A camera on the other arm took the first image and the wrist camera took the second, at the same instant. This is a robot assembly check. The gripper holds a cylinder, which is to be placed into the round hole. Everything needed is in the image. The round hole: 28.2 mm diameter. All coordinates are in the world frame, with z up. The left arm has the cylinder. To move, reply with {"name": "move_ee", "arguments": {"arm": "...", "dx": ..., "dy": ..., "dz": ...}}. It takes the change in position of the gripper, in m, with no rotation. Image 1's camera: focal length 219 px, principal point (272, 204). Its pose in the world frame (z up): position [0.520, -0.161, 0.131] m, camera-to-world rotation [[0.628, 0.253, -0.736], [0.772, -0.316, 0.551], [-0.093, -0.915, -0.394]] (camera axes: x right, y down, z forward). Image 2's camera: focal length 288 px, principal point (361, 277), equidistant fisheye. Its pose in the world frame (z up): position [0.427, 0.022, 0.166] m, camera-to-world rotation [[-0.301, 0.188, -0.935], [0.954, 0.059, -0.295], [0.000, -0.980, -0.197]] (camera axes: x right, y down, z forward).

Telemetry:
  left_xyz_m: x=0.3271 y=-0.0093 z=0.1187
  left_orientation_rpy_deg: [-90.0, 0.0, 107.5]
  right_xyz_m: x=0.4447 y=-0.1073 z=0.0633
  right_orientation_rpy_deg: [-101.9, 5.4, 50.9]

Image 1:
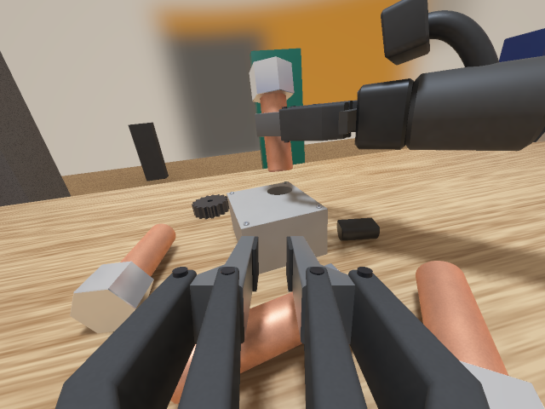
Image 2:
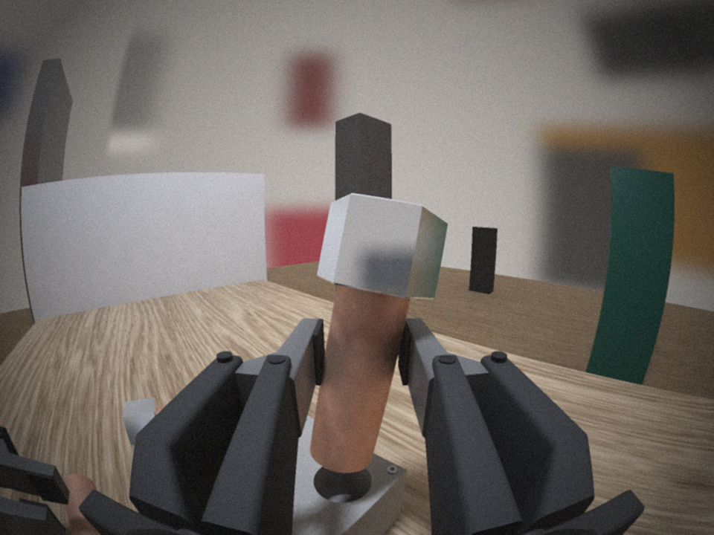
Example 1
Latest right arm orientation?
[-101.9, 5.4, 50.9]

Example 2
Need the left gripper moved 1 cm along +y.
{"name": "move_ee", "arguments": {"arm": "left", "dx": 0.0000, "dy": 0.0100, "dz": 0.0000}}
